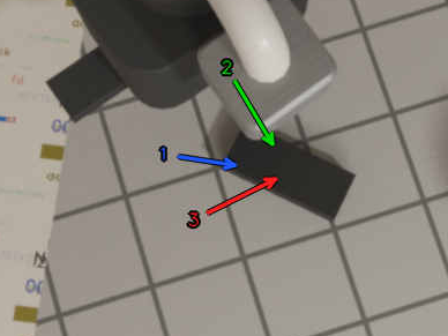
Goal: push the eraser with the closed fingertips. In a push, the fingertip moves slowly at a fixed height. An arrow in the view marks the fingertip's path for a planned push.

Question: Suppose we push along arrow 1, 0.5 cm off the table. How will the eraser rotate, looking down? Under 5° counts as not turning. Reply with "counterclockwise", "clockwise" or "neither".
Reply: neither
